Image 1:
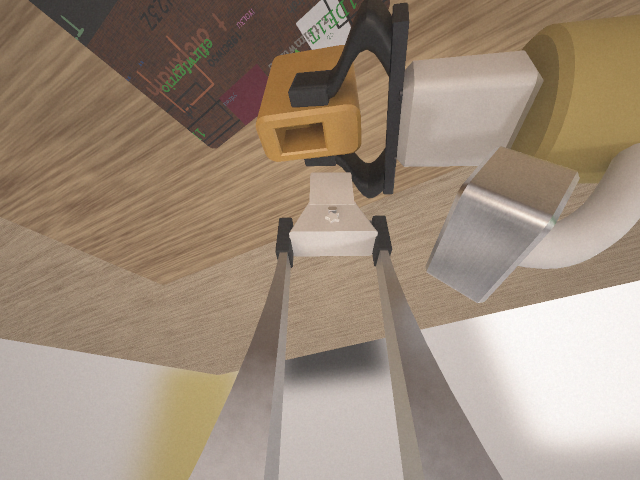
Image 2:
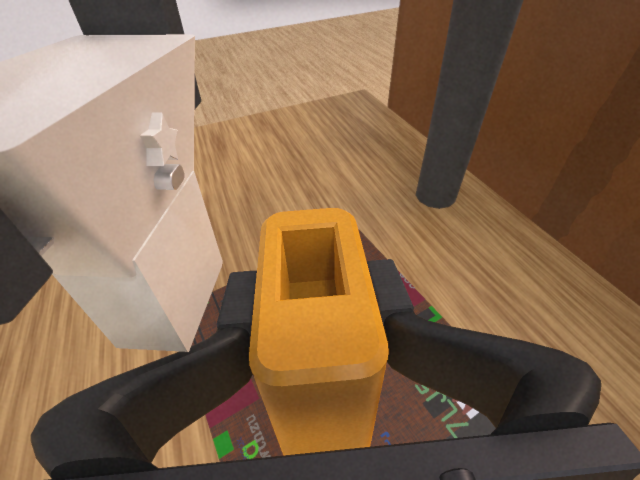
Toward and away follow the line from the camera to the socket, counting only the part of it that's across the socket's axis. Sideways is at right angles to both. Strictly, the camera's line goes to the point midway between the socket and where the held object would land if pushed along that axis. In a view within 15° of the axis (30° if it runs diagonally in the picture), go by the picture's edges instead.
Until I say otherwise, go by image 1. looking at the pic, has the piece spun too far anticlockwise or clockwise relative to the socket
clockwise
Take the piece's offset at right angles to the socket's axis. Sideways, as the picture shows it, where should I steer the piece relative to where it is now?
Further left
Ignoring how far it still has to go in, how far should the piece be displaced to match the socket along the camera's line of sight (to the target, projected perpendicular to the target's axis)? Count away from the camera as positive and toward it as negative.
-26.8 mm
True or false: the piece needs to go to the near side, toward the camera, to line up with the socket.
True
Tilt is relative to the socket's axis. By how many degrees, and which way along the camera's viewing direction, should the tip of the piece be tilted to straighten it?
2° toward the camera
